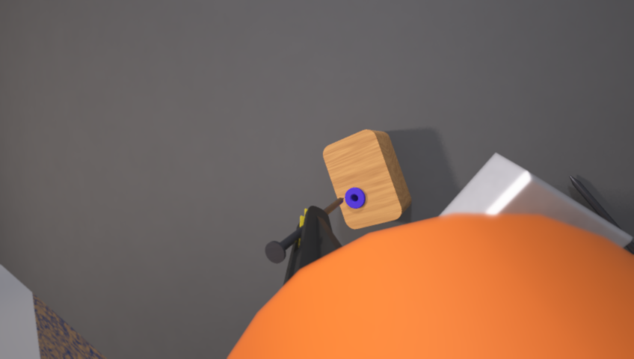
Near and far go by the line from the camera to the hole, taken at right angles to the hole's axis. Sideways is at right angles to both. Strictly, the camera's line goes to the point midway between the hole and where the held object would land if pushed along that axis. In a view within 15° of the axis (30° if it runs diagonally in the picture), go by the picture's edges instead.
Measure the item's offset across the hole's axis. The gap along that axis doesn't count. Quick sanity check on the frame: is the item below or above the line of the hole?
Above
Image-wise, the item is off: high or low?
High
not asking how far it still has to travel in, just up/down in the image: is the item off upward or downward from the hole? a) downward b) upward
b
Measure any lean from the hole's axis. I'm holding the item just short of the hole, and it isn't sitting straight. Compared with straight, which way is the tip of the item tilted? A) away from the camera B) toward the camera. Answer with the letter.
A
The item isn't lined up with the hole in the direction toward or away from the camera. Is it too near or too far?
Too near
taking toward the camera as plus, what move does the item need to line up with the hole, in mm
-3.5 mm
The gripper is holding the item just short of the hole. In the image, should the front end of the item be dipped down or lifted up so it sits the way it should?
down
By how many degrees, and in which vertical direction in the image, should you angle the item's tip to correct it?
6° down
